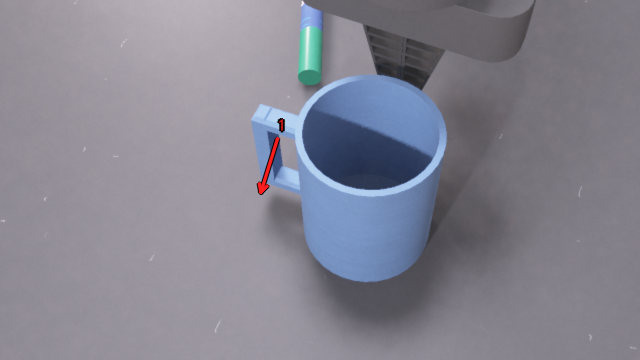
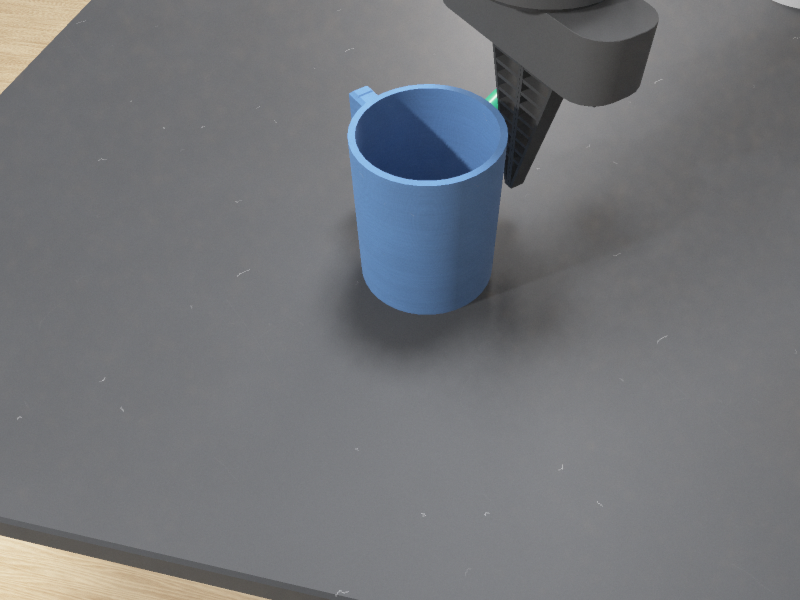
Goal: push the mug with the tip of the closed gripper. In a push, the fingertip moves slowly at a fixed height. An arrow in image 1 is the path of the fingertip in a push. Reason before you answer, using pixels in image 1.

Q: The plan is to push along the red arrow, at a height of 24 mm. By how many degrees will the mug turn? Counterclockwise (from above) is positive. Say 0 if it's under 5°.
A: Center of mass: [357, 185]
Path: [277, 138] to [260, 192]
Looking along the push, its line passes 57 mm right of the center of mass.
Pushing on the right turns it counterclockwise.
Answer: 26
